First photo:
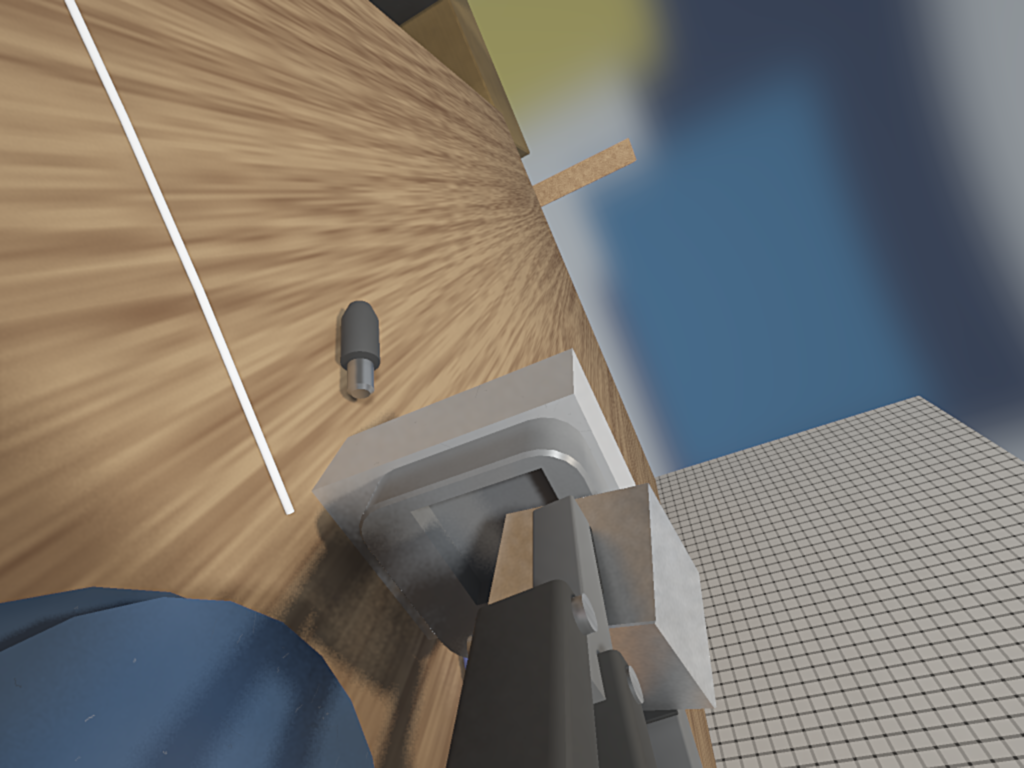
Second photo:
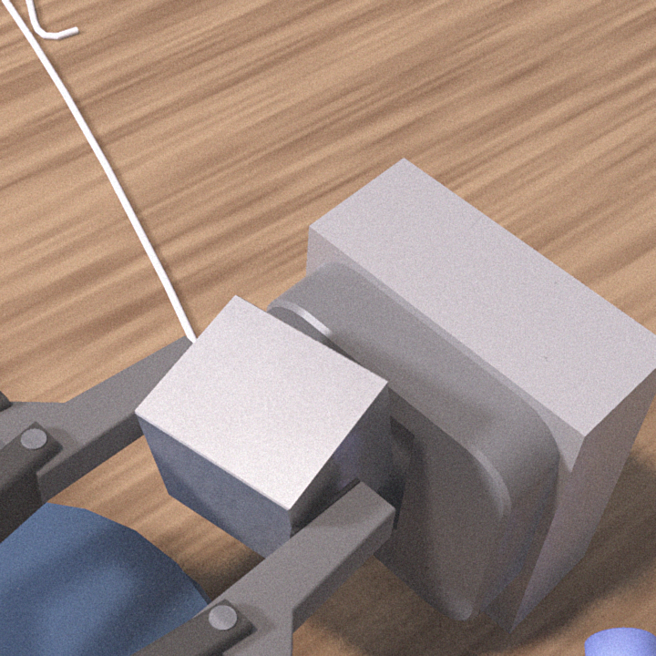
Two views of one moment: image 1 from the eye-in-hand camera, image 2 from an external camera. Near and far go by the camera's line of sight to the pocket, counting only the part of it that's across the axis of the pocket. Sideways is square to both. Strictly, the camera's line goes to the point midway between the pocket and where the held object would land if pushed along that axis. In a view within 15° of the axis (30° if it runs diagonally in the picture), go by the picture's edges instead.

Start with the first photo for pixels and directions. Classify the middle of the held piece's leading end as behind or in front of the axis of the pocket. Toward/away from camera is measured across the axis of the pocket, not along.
in front
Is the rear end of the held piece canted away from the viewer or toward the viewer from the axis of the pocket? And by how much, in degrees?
12° away
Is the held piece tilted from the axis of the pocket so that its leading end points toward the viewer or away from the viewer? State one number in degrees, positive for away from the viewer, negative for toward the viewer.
-12
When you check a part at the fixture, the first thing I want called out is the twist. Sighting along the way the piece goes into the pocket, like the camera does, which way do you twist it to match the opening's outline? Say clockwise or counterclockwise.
clockwise
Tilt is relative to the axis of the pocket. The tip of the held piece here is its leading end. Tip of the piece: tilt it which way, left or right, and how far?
4° to the left
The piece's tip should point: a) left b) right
a
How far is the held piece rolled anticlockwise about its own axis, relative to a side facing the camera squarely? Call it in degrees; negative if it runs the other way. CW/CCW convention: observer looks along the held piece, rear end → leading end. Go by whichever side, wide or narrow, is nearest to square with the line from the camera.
24
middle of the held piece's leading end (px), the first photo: [603, 542]
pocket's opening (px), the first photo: [506, 542]
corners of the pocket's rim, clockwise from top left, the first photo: [410, 511], [541, 467], [599, 573], [476, 605]
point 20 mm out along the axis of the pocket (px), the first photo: [497, 604]
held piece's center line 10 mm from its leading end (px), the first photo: [602, 580]
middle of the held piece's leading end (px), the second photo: [317, 383]
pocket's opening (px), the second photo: [339, 430]
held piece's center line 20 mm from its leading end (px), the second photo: [256, 460]
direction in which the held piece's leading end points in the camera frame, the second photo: [0.58, -0.71, 0.40]
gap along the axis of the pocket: 9.1 mm
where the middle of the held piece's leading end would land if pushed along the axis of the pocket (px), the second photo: [350, 357]
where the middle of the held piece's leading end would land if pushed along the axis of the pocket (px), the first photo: [601, 516]
